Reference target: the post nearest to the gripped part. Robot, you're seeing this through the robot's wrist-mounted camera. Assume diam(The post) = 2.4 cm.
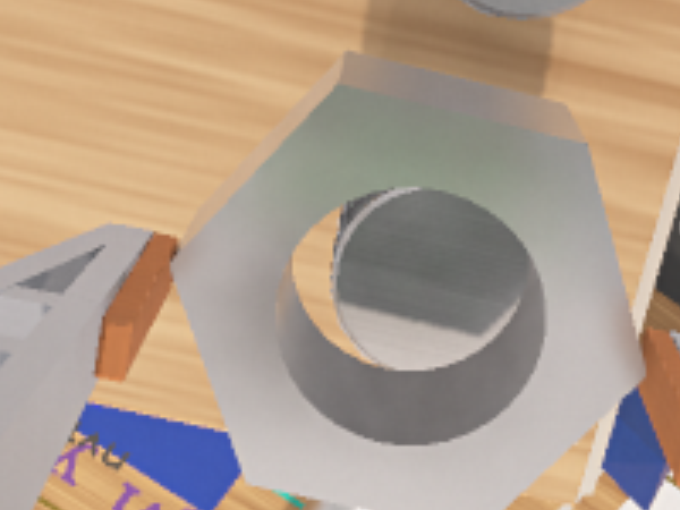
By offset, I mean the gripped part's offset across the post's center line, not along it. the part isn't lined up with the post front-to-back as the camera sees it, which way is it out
forward, toward the camera
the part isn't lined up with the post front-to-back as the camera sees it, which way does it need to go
back, away from the camera
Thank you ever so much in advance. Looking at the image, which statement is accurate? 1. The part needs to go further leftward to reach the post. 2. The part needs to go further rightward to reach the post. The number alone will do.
2
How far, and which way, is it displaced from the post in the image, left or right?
3 mm left
